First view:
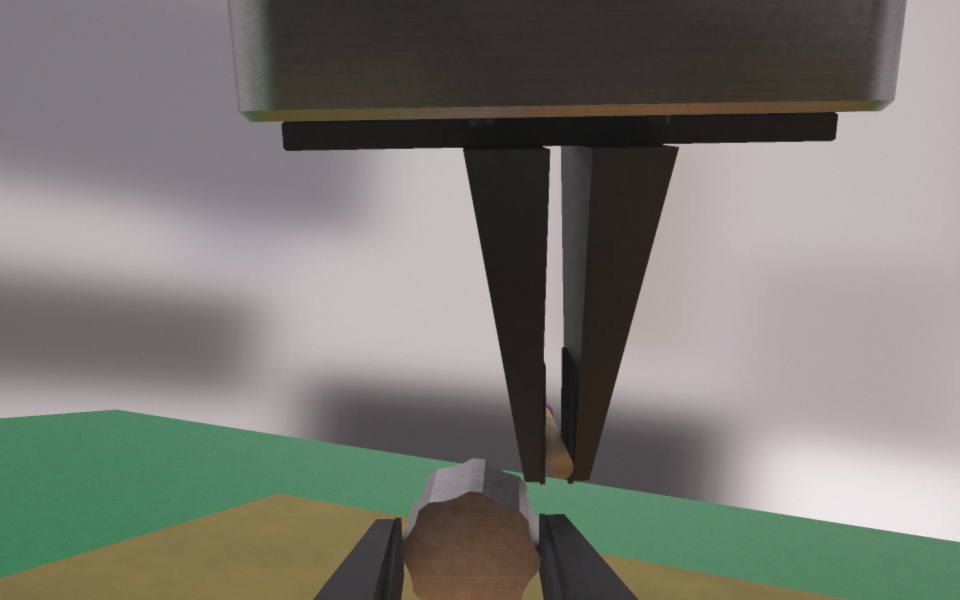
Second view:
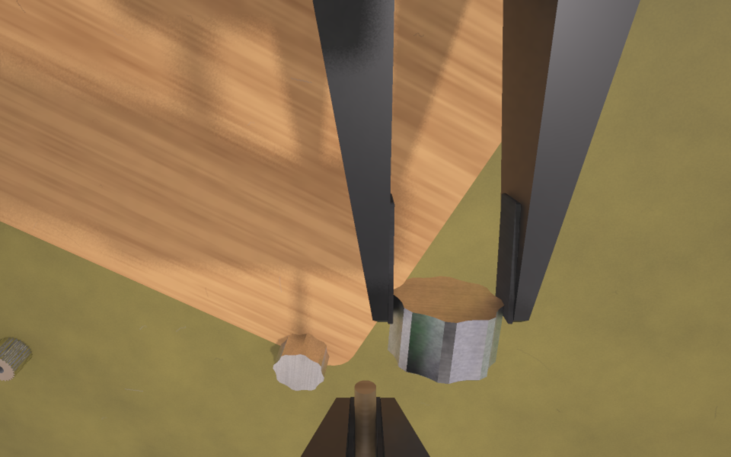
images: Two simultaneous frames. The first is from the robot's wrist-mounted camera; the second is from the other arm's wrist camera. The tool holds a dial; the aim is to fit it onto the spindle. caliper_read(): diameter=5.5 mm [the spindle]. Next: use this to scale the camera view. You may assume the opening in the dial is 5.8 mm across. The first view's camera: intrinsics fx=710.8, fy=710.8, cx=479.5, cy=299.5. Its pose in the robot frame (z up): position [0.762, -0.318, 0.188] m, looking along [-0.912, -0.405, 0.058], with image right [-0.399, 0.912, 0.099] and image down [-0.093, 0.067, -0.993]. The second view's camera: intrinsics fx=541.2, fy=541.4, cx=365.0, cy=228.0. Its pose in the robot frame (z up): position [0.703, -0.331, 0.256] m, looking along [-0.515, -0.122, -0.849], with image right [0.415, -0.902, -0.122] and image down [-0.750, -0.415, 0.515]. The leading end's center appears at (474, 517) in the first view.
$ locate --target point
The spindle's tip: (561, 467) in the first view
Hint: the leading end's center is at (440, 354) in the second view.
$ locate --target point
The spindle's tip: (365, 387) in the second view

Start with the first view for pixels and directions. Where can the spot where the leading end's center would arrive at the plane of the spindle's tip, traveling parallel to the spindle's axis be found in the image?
(474, 511)
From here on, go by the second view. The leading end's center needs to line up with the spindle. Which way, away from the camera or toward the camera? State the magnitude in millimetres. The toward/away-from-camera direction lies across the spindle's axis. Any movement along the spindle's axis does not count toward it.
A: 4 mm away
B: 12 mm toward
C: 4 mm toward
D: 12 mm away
B
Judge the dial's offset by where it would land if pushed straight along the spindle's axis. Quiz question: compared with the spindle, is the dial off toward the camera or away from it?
Away from it
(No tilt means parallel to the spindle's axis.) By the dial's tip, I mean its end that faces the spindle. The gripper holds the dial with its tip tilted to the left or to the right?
The tip is tilted to the left.
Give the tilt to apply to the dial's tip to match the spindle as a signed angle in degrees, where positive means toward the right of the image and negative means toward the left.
+4°
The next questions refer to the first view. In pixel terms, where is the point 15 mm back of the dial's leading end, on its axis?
(470, 553)
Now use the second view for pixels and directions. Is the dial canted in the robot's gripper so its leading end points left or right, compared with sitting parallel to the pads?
left
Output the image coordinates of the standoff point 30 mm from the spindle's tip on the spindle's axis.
(365, 279)
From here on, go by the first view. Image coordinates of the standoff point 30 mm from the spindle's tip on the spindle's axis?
(583, 525)
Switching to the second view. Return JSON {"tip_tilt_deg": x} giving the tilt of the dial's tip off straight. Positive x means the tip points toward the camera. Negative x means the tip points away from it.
{"tip_tilt_deg": 4}
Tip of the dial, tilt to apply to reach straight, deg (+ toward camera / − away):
-4°
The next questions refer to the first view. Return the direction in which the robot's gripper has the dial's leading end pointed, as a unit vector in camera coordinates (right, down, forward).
[0.04, -0.19, 0.98]
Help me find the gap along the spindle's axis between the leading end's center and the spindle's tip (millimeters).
3 mm
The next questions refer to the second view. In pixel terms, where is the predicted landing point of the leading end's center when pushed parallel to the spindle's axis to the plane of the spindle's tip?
(440, 363)
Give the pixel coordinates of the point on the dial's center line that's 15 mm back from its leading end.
(447, 302)
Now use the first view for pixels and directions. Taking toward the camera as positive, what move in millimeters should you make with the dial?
6 mm
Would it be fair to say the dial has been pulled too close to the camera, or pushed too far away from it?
pushed
